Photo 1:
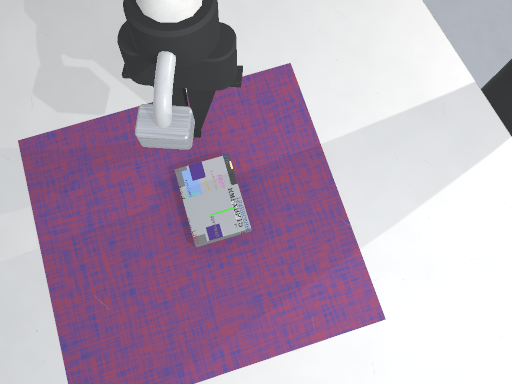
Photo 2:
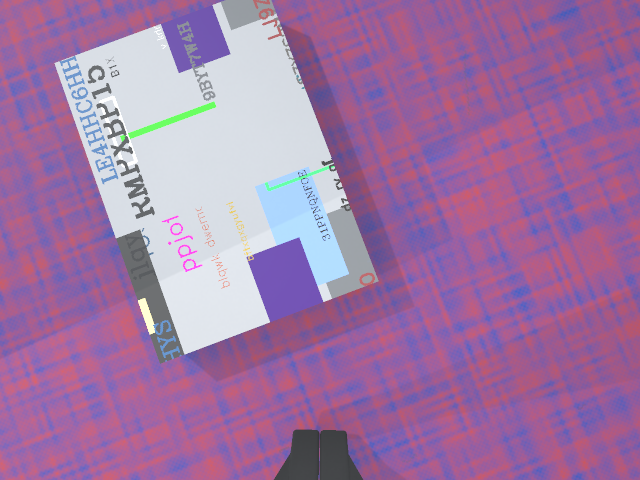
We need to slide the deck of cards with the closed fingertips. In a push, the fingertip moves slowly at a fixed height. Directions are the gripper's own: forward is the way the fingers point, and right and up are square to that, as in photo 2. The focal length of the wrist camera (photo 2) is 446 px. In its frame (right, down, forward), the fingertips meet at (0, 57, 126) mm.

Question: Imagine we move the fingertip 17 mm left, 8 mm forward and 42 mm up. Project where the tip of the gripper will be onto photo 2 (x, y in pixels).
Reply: (263, 288)

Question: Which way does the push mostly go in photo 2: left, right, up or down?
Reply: up

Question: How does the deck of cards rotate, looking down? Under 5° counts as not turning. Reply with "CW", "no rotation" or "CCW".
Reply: no rotation

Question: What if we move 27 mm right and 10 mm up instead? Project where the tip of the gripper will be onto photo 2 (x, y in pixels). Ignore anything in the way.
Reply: (417, 408)

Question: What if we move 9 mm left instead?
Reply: (288, 440)
